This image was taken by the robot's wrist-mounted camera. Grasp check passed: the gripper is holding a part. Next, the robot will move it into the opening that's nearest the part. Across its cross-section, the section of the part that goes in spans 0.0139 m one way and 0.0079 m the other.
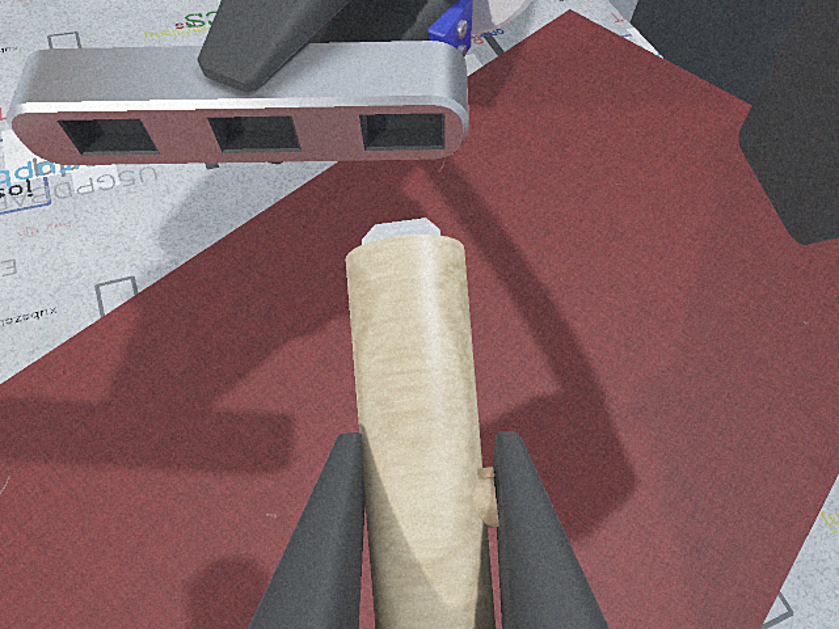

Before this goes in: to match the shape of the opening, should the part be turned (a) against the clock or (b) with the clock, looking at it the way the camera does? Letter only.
b
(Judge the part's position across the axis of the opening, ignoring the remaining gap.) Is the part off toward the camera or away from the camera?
toward the camera
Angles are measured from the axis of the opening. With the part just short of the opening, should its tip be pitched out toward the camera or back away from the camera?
Back away from the camera
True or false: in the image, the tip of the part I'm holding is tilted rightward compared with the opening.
False
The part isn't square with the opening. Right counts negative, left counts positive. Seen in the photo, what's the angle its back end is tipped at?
-5.1°
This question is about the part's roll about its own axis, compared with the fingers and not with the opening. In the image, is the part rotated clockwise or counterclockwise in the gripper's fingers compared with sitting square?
counterclockwise
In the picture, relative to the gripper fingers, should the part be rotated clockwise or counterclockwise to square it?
It should be rotated clockwise.
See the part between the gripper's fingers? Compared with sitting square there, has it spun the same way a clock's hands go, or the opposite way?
It has spun the opposite way to a clock's hands, by 5.5°.
